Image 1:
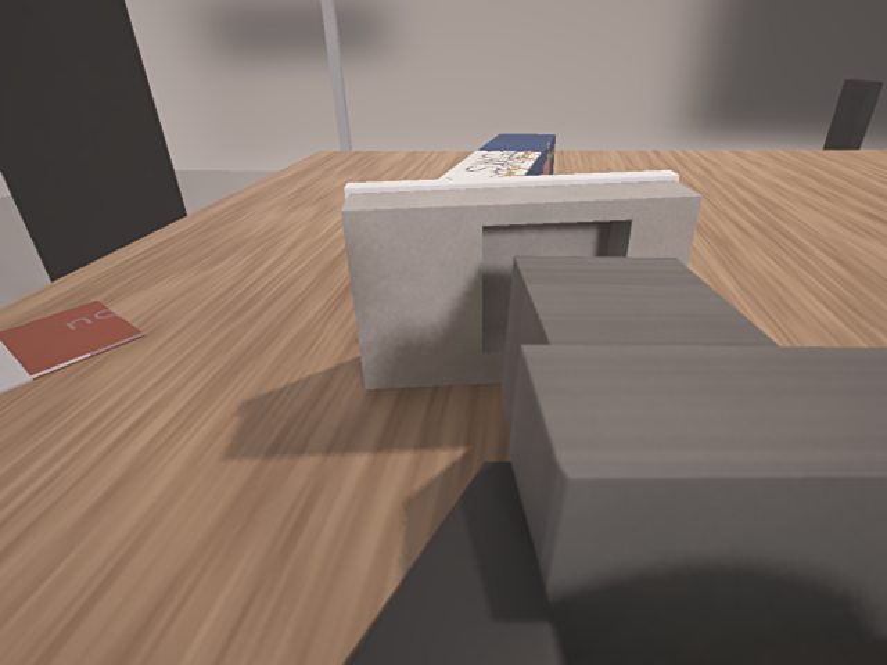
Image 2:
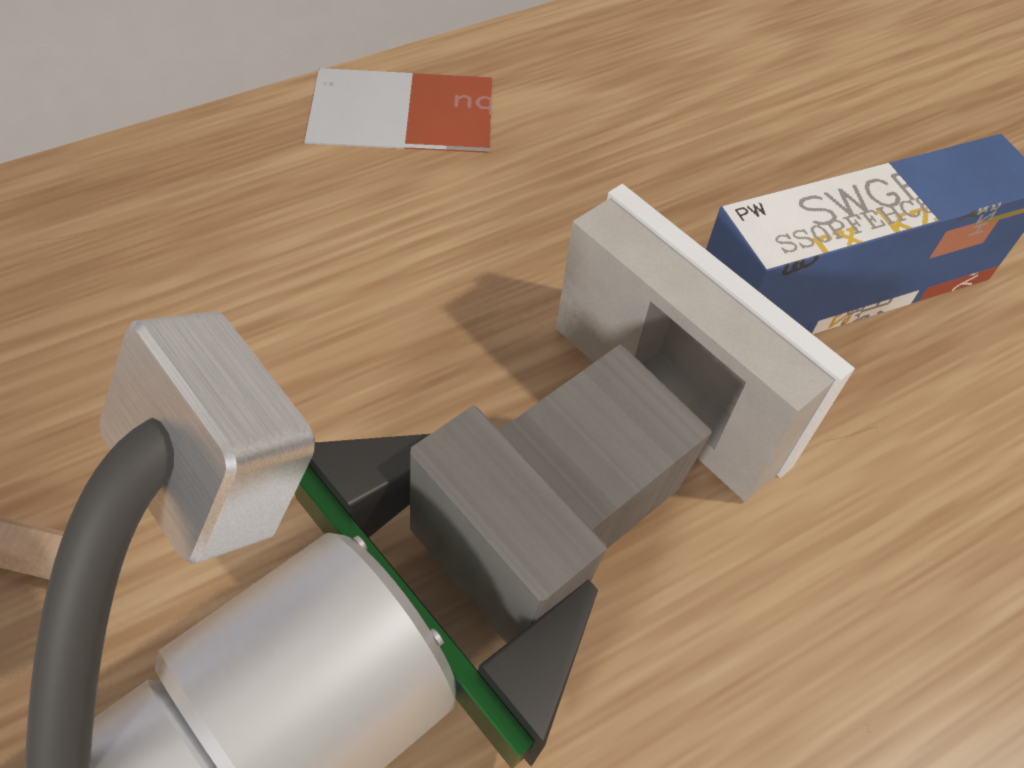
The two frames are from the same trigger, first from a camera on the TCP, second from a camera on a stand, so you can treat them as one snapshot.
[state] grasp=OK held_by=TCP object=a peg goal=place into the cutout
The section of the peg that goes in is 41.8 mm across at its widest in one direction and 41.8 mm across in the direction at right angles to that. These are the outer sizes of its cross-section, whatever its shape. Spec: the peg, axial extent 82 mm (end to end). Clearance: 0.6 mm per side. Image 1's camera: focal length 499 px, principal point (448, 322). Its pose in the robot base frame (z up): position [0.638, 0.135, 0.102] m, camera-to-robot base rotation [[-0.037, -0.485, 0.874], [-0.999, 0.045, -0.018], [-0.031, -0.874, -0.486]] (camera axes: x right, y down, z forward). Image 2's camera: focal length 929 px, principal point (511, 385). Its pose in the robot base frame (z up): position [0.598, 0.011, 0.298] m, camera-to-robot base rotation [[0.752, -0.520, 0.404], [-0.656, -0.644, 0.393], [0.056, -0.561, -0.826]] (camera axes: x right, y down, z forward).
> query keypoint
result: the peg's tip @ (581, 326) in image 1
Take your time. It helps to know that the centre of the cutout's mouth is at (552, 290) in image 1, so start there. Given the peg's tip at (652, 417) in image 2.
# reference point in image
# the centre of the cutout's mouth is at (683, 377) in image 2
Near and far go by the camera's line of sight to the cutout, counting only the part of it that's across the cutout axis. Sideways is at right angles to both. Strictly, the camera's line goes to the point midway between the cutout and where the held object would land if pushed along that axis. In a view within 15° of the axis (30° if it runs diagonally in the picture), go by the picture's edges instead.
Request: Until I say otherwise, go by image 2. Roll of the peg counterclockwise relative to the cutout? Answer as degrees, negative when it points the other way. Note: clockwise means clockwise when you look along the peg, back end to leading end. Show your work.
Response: Across its leading end, its midline runs from (613, 378) to (694, 457)
Matched to the cutout, that would run from (612, 380) to (695, 456)
So it's rolled about 3° clockwise
Answer: -3
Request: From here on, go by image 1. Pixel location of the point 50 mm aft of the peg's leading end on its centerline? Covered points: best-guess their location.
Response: (653, 456)
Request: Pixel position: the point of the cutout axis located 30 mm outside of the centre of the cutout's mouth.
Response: (578, 341)
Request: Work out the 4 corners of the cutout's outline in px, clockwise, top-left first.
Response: (482, 225), (632, 219), (613, 347), (482, 353)
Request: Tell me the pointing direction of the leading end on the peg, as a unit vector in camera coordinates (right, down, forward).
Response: [-0.04, -0.48, 0.87]
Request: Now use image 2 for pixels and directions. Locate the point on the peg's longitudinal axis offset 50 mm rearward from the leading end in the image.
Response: (544, 500)
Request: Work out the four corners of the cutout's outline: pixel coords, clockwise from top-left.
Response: (650, 300), (746, 382), (714, 450), (629, 373)
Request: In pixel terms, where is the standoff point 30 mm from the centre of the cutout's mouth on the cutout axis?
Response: (622, 423)
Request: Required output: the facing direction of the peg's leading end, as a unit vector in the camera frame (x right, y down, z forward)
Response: [0.75, -0.52, 0.40]
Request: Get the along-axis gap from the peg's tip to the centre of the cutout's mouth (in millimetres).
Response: 19.1 mm
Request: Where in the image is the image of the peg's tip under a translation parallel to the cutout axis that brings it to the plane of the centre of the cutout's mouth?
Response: (690, 388)
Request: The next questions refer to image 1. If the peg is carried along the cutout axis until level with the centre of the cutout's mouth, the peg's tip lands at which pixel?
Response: (564, 296)
